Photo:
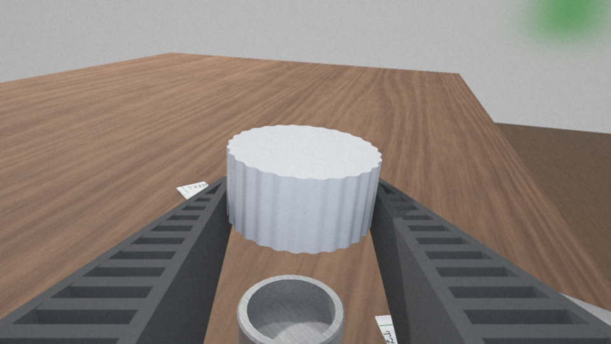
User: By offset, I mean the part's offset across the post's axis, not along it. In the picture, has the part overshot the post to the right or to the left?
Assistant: It has overshot to the right.
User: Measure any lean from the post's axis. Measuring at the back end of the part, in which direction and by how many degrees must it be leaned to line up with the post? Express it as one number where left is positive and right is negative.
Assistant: +2.2°
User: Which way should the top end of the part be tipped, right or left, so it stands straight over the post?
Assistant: It should be tipped left.
